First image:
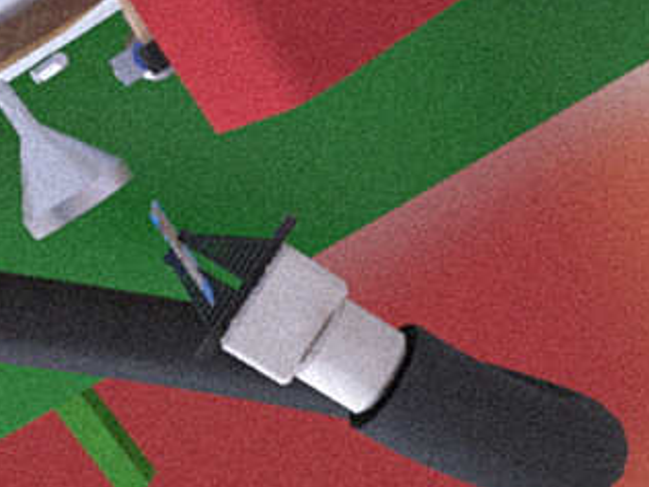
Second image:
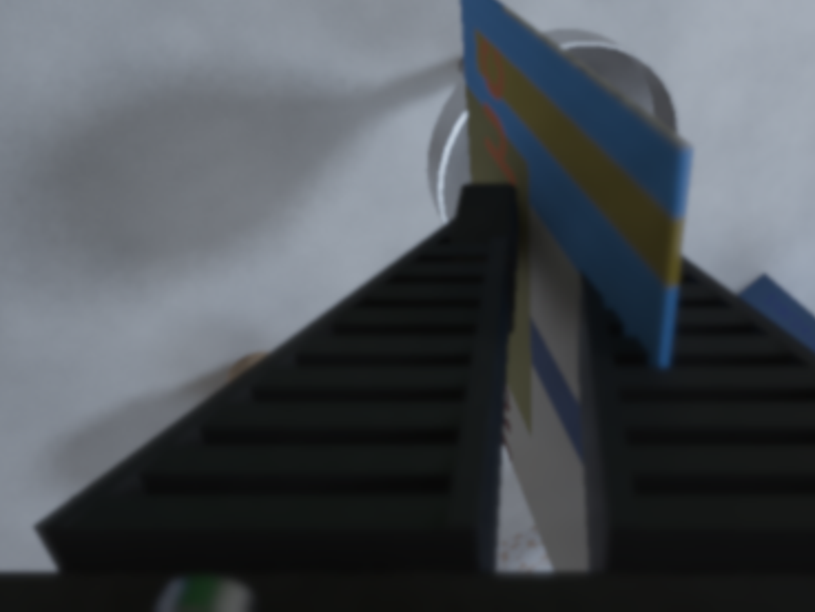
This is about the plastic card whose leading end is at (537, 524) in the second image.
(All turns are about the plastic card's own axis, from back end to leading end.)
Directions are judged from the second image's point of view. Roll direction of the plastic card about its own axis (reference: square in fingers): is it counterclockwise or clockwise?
counterclockwise
